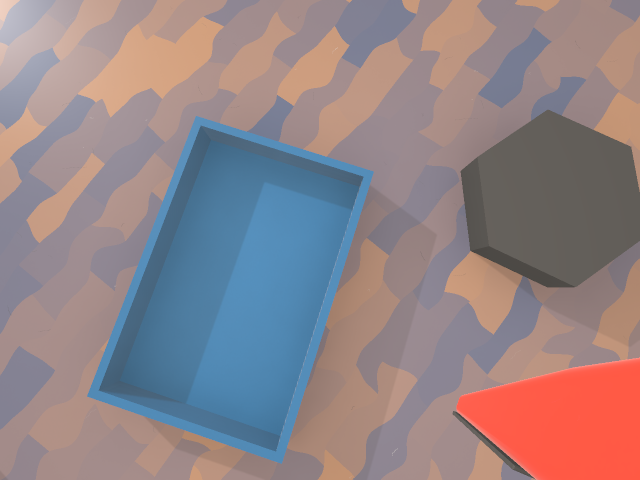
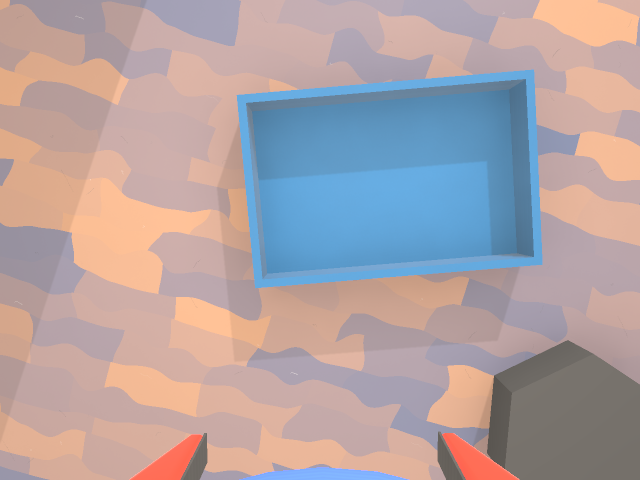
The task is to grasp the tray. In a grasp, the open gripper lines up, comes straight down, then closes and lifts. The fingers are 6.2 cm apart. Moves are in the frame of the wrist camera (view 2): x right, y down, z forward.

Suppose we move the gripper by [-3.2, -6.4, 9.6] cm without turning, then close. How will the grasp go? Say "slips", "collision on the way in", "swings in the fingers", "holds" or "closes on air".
holds

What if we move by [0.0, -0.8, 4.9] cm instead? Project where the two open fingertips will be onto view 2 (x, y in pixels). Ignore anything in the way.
[240, 364] and [402, 363]

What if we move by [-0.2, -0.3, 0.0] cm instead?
[200, 434] and [430, 433]
